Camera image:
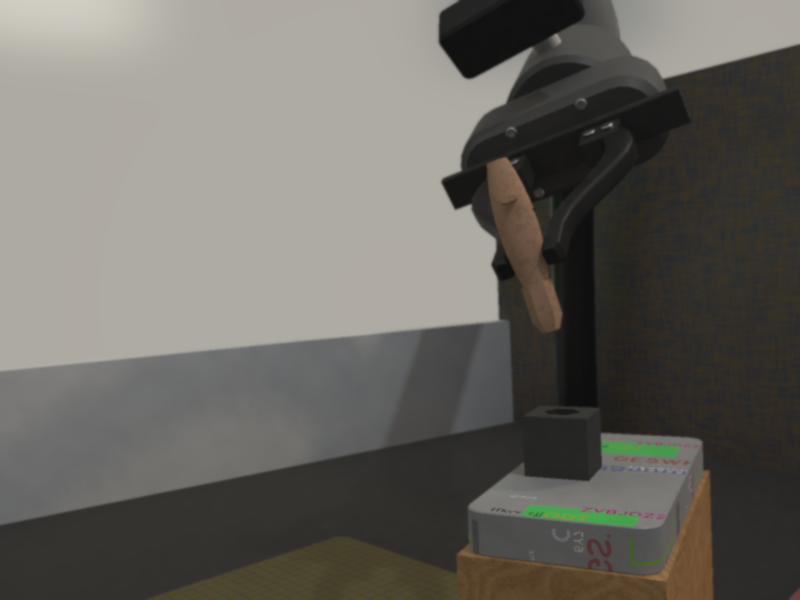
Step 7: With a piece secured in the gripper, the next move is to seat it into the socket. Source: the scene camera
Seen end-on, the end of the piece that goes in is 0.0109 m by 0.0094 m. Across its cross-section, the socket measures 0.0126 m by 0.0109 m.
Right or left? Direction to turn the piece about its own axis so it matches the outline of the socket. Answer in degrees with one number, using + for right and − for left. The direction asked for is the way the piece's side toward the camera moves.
-15
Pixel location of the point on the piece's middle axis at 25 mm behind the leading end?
(529, 262)
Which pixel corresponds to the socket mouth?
(561, 411)
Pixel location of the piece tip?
(551, 330)
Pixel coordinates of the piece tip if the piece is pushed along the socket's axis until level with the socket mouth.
(553, 407)
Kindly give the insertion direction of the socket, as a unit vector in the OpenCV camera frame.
[0.04, 1.00, 0.04]
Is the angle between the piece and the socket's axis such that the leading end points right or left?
Right
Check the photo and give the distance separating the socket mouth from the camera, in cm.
28.3 cm
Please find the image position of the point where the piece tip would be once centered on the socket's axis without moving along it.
(558, 332)
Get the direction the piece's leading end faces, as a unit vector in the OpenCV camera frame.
[0.30, 0.95, -0.02]
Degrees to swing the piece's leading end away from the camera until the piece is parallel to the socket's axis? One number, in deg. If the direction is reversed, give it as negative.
1
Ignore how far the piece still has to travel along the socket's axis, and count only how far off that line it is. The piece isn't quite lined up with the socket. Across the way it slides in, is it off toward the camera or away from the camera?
away
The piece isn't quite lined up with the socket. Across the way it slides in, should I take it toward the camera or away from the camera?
toward
